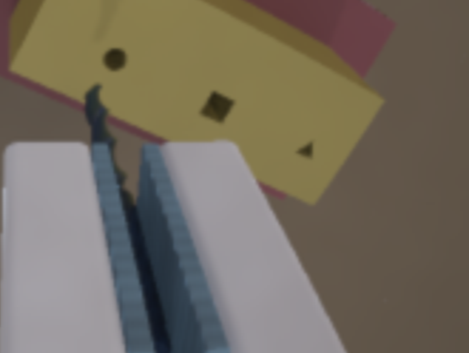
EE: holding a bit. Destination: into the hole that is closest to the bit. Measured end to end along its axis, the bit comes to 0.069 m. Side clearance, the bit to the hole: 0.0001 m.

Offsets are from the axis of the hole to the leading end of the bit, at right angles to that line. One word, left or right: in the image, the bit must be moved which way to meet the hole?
right
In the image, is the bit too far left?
Yes
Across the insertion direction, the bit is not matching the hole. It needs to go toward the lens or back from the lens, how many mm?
Toward the lens, 2.1 mm.
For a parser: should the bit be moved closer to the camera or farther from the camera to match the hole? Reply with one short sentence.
It should be moved closer to the camera.
